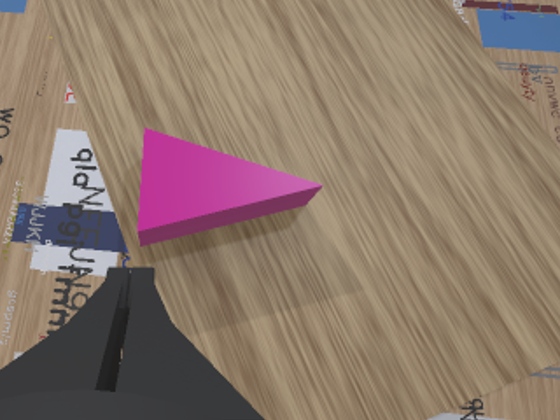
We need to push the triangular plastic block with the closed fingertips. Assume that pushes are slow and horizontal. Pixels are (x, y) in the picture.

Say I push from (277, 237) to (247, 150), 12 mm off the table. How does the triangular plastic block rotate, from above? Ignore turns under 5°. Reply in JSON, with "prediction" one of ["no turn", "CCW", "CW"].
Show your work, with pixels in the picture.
In the picture, it goes mostly up.
The center of mass is at (199, 190). Projected to the push's height, it's at (198, 194).
The push's line passes right of the center of mass.
Pushing up, right of the center of mass, turns it counterclockwise.
Answer: {"prediction": "CCW"}
